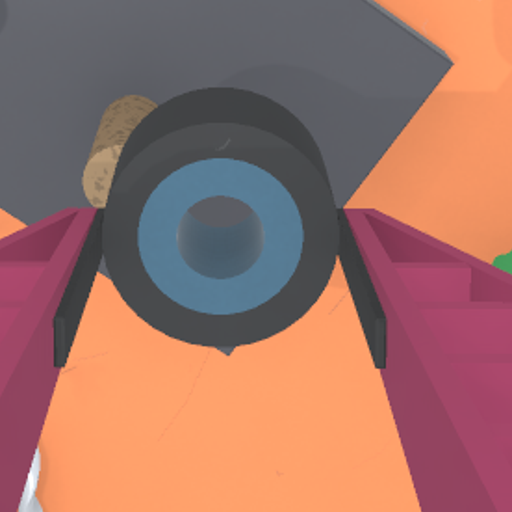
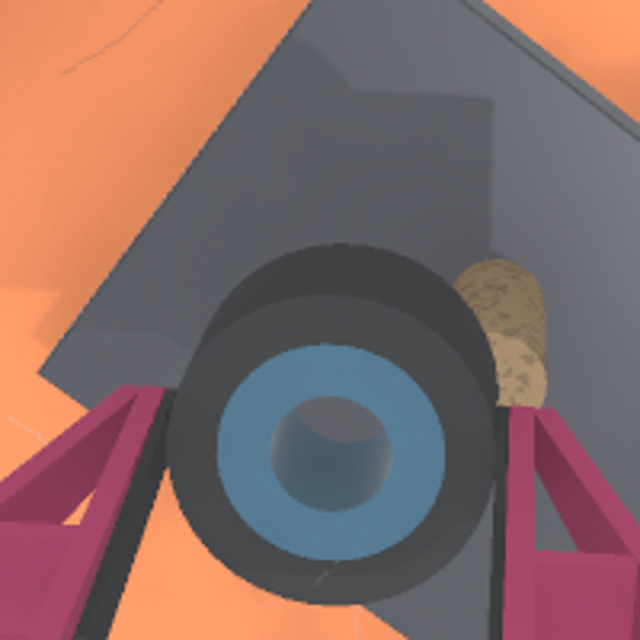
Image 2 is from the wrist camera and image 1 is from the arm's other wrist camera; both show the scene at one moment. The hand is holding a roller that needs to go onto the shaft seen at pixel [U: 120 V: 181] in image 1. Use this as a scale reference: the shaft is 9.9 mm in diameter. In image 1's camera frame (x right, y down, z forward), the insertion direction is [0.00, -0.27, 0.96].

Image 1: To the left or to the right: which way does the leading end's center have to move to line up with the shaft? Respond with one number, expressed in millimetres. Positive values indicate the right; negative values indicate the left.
-13
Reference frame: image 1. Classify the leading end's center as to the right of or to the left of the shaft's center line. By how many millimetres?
right, 13 mm
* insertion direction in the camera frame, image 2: [0.04, -0.35, 0.94]
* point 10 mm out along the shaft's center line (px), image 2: (490, 419)
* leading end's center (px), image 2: (346, 389)
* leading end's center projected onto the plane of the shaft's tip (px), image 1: (220, 181)
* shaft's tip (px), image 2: (492, 384)
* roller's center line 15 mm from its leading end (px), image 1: (220, 230)
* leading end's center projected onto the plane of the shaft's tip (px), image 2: (349, 378)
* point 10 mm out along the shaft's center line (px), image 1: (114, 207)
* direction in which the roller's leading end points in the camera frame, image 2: [0.04, -0.35, 0.94]
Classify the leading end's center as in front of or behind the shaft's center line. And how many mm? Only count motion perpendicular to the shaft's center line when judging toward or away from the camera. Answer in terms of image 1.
in front, 2 mm
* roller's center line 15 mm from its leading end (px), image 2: (333, 444)
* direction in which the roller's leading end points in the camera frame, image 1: [0.00, -0.27, 0.96]
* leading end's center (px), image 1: (220, 190)
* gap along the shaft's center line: 3 mm
